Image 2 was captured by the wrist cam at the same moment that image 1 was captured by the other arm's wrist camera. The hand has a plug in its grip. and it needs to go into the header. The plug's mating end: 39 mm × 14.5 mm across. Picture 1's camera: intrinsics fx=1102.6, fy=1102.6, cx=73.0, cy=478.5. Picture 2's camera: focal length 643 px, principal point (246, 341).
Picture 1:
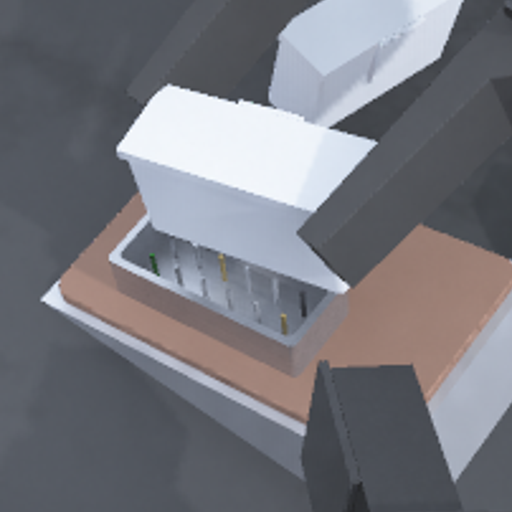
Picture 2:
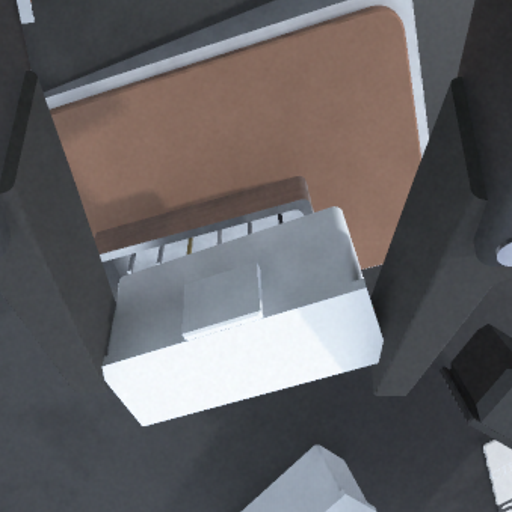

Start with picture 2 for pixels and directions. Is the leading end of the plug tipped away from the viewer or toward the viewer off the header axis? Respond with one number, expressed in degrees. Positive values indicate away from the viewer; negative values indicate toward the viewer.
-5.4
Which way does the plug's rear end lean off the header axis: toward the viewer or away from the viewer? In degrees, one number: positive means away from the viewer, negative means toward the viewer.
5.4
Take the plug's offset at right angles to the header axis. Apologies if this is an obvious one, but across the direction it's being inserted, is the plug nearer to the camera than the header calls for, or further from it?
nearer
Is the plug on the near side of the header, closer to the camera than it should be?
Yes
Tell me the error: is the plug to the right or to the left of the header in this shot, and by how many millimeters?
To the right, 5.5 millimeters
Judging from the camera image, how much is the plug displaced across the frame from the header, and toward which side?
5.5 mm toward the right
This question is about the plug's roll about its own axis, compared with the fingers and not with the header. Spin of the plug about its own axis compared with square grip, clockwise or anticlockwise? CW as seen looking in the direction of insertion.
Anticlockwise
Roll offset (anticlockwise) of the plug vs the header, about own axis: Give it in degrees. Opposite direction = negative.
4.3
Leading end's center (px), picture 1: (263, 228)
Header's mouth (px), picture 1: (223, 267)
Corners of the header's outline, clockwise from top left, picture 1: (163, 204), (338, 279), (290, 338), (117, 256)
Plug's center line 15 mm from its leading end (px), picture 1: (249, 172)
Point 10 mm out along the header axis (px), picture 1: (217, 230)
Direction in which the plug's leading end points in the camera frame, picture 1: [0.29, 0.43, 0.86]
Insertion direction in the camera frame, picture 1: [0.23, 0.50, 0.84]
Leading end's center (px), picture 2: (239, 274)
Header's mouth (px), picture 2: (208, 269)
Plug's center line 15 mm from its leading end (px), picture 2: (241, 335)
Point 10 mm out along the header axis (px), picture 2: (207, 301)
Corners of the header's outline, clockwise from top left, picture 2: (95, 263), (302, 207), (320, 275), (127, 324)
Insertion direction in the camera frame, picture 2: [-0.01, -0.64, 0.77]
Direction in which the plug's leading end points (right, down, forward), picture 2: [-0.03, -0.71, 0.71]
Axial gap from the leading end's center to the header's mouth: 0.0102 m
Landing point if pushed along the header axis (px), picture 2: (239, 242)
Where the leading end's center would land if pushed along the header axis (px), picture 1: (268, 267)
